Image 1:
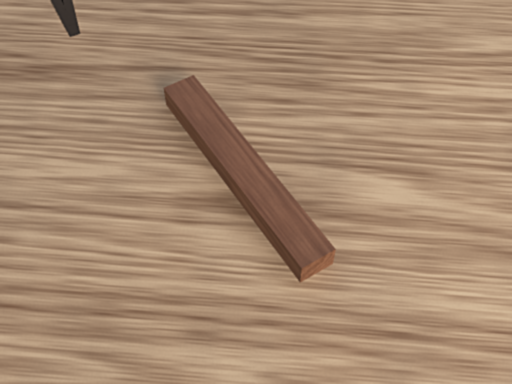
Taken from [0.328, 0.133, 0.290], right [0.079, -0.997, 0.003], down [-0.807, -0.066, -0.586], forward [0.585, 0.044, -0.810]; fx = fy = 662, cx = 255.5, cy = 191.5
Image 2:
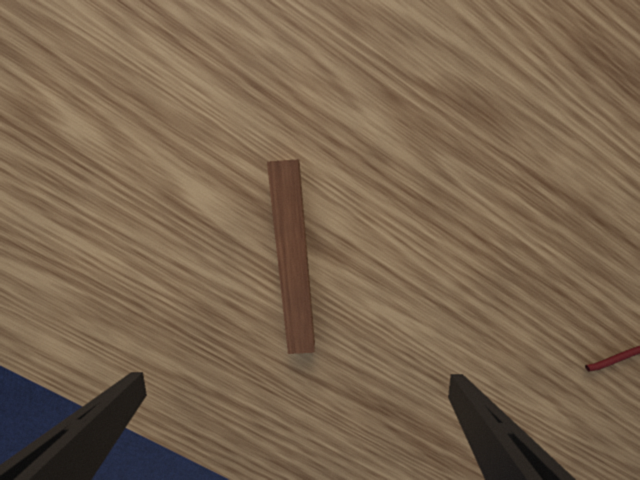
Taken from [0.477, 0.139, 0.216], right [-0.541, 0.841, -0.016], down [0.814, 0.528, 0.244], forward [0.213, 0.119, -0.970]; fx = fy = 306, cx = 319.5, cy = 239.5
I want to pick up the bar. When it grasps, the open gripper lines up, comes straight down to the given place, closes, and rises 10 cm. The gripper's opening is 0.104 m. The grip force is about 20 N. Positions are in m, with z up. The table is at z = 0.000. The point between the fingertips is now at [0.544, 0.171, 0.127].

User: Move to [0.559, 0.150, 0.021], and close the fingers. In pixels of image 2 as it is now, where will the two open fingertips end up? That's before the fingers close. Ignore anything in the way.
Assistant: [197, 276] and [349, 276]

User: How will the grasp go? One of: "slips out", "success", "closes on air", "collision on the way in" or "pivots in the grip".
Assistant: closes on air

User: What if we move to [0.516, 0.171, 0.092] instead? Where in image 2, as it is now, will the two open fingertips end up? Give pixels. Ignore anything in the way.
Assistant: [217, 281] and [458, 282]

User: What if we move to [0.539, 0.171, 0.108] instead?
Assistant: [177, 341] and [437, 342]
